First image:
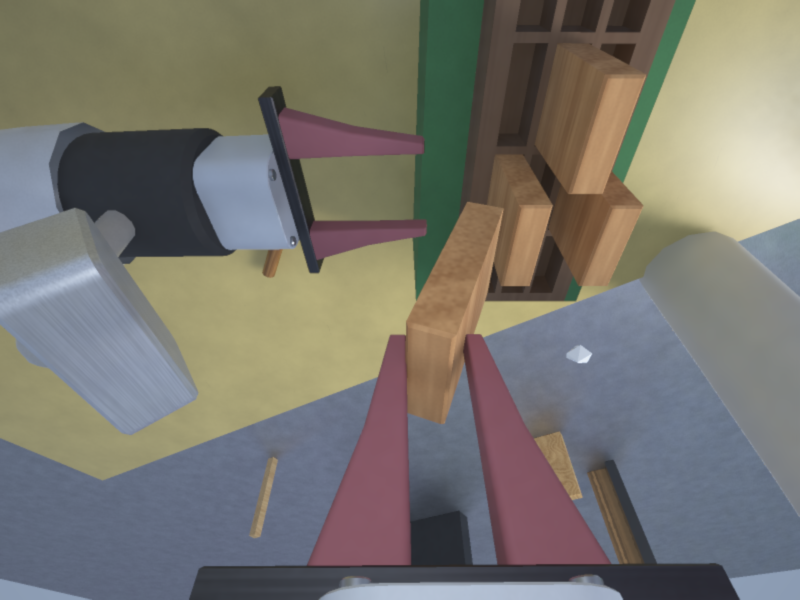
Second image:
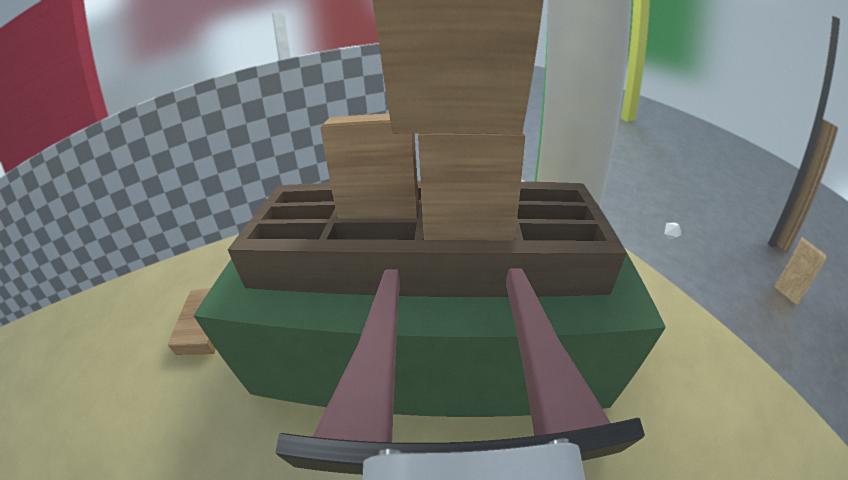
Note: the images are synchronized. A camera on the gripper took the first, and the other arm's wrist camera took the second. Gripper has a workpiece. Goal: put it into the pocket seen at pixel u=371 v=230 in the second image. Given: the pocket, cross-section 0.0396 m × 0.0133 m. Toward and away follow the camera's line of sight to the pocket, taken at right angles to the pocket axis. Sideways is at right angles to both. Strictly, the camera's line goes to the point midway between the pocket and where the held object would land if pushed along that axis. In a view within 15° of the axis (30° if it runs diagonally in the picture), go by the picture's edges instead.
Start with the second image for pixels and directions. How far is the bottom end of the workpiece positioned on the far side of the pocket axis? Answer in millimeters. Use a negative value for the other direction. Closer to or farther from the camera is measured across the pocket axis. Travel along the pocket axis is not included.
-26.1
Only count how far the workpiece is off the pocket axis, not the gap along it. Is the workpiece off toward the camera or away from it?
toward
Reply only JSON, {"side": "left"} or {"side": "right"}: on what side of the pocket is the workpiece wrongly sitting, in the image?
{"side": "right"}
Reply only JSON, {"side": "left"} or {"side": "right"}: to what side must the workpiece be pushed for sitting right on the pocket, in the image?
{"side": "left"}
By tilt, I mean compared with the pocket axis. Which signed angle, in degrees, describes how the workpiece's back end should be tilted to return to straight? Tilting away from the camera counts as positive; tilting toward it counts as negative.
+20.9°
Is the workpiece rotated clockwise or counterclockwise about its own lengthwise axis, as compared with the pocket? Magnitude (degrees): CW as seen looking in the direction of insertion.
Counterclockwise, 0.3 degrees
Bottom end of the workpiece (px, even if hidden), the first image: (478, 250)
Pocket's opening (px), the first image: (520, 98)
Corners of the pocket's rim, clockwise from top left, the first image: (513, 42), (548, 43), (526, 146), (496, 146)
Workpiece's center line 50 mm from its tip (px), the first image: (440, 344)
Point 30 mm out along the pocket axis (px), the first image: (539, 123)
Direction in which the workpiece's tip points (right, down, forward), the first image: [0.35, -0.63, 0.69]
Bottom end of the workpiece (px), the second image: (457, 122)
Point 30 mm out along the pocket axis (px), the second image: (362, 170)
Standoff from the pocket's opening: 55.3 mm
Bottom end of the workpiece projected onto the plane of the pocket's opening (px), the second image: (456, 261)
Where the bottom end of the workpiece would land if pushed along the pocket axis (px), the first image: (460, 183)
